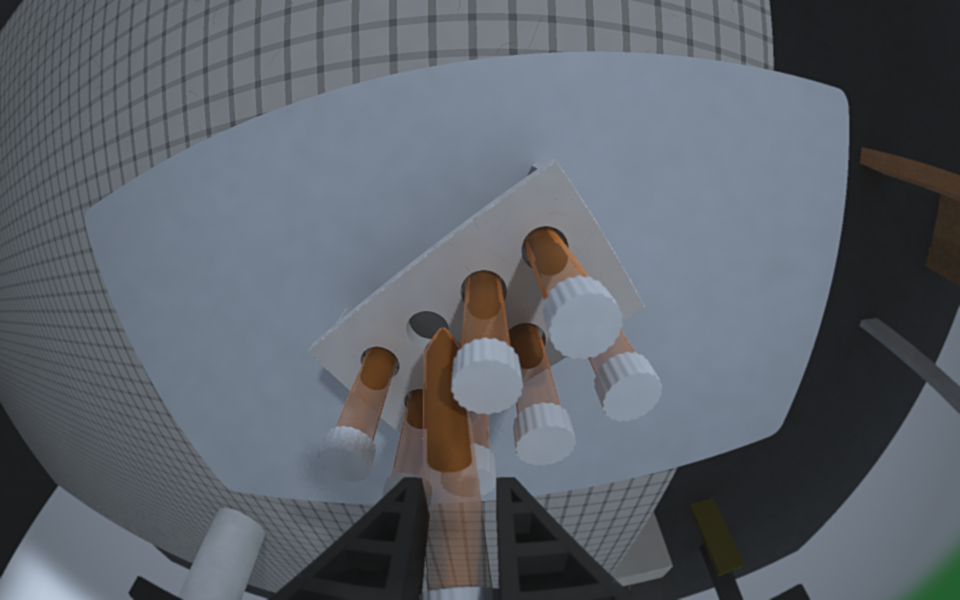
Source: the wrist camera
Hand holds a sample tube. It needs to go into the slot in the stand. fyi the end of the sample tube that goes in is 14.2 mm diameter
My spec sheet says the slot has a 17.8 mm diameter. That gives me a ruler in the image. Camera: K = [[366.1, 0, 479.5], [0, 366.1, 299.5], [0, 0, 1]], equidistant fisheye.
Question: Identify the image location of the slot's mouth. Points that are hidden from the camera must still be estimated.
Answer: (427, 330)

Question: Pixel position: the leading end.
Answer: (442, 331)

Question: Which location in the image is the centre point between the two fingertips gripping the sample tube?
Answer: (460, 498)

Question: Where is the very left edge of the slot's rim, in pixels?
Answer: (406, 326)

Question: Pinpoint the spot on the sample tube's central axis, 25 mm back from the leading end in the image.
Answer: (444, 378)

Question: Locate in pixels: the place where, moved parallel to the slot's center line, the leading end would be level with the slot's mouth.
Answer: (444, 321)

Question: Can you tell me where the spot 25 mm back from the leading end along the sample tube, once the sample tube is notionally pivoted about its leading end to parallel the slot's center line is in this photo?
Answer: (436, 370)

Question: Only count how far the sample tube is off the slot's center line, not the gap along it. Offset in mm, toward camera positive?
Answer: 5.8 mm

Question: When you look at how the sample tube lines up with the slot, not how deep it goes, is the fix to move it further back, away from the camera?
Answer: Yes

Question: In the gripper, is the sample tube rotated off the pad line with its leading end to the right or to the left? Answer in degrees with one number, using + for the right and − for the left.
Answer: -6

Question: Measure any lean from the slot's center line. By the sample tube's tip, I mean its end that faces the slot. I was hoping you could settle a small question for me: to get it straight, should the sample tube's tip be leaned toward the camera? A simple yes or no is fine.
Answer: No

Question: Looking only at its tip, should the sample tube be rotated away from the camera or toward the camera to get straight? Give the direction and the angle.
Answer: Away from the camera, 6°

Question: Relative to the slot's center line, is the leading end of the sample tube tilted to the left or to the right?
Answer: Left

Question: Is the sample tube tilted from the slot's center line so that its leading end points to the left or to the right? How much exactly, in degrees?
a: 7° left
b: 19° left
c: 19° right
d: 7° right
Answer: a
